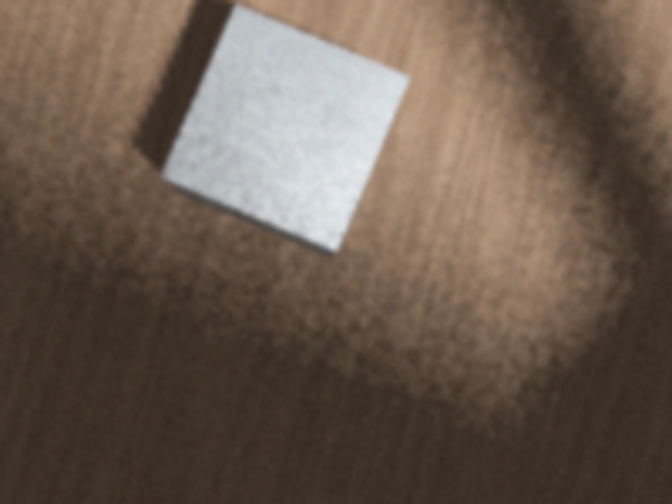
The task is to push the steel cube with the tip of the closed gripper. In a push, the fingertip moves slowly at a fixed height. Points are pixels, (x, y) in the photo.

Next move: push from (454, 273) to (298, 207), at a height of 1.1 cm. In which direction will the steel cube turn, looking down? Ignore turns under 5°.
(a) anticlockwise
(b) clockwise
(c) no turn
b
